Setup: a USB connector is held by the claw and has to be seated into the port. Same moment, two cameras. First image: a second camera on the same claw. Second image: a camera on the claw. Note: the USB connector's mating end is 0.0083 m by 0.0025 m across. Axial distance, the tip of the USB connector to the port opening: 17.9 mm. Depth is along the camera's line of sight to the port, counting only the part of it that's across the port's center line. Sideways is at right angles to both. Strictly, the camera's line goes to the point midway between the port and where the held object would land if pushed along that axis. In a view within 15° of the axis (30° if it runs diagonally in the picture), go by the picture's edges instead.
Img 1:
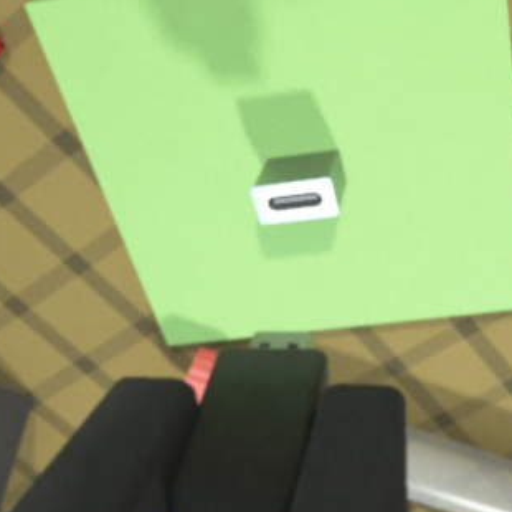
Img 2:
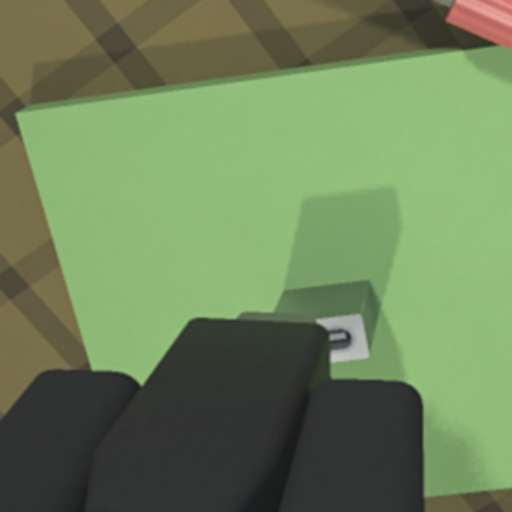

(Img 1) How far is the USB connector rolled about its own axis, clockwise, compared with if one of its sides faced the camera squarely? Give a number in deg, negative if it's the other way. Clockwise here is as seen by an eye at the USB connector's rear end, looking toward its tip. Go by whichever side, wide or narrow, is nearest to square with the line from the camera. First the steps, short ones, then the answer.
Across its tip, its midline runs from (253, 337) to (314, 337)
Square to the camera, that would run from (253, 330) to (313, 344)
So it's rolled about 16° counterclockwise
So: -16

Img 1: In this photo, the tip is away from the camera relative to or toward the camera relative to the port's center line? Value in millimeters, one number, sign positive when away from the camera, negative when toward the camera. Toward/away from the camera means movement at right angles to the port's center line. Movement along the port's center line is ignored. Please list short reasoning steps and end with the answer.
Img 1: tip at (283, 337), port at (294, 201)
Img 2: tip at (277, 322), port at (317, 341)
Let g be the gap along the axis, d the offset away from img 1's camera, and s the offset to the right in img 1
s ≈ 4.9 mm
In img 1 it looks 17.5 mm out along the axis: 0.5 g + 0.87 d - 0.04 s = 17.5
In img 2 it looks -0.5 mm out along the axis: 0.48 g - 0.88 d - 0.04 s = -0.5
Solving: g = 17.8 mm, d = 10.1 mm
So: 10.1

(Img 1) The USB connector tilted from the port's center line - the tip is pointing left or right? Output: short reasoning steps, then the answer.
Tip at (283, 337)
20 mm back along its center line: (255, 447)
If it were straight, that would be at (248, 448)
The difference has a component of 6.0 px right
At about 9.07 px/mm, that's 6.0 / 9.07 = 0.7 mm
Its rear end leans asin(0.7 / 20) = 2° that way, so its tip points left
So: Left

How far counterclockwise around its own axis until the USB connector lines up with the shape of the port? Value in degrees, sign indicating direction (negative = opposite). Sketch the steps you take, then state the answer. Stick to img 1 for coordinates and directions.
Across its tip, its midline runs from (253, 337) to (314, 337)
Matched to the port, that would run from (254, 341) to (313, 333)
So it's rolled about 10° clockwise
So: 10

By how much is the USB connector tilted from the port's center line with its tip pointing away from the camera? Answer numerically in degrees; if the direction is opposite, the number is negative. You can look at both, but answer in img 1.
1

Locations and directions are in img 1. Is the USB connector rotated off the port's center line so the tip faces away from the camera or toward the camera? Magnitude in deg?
Away, 1 deg

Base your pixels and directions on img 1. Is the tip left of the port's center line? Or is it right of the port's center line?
Right

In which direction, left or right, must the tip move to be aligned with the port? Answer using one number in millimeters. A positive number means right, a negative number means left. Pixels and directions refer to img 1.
-4.9
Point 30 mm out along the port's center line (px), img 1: (245, 324)
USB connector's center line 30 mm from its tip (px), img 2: (181, 504)
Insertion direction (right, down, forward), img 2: [0.02, -0.33, 0.94]
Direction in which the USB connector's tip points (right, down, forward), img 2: [0.06, -0.34, 0.94]
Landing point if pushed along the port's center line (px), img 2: (307, 256)
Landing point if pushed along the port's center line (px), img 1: (306, 266)

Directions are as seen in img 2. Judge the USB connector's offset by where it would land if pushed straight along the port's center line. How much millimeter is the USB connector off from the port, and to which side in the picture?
4.8 mm to the left

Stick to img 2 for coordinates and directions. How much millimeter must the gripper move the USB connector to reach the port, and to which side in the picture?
4.8 mm to the right
